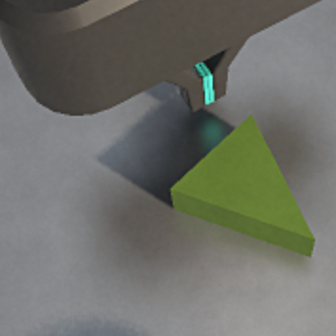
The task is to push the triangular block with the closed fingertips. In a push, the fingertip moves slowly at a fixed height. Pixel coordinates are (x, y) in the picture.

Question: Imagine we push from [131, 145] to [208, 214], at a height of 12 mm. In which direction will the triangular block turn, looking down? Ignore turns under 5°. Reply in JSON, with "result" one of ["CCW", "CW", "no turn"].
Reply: {"result": "CCW"}
